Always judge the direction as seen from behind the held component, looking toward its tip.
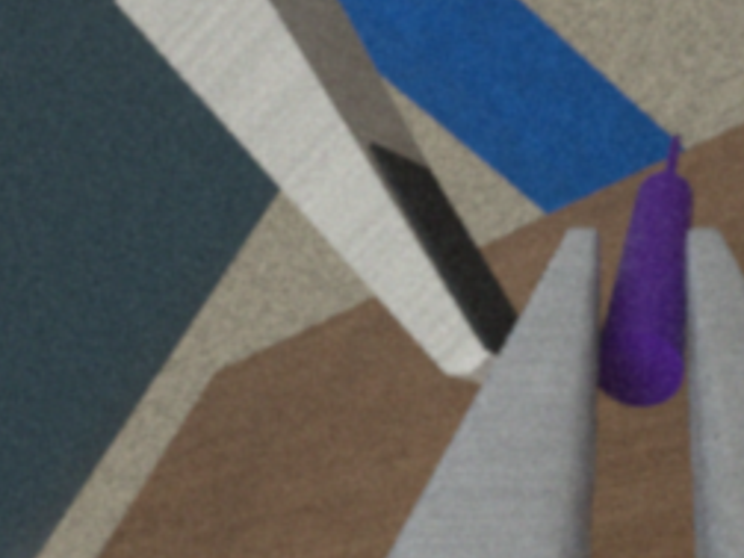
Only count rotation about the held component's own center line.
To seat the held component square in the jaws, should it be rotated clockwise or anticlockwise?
anticlockwise
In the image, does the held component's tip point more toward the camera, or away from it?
away
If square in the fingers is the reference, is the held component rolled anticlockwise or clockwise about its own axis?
clockwise
